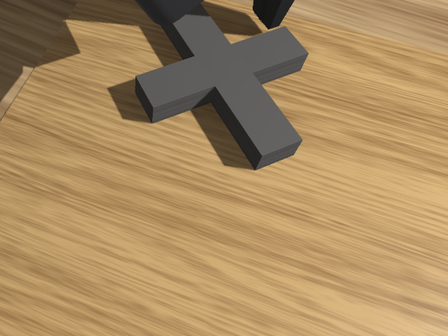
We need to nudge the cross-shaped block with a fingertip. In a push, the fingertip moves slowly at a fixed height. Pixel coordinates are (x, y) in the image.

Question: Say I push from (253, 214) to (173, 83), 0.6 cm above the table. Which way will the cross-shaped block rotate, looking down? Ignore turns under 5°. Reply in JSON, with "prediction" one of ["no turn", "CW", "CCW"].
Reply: {"prediction": "CW"}
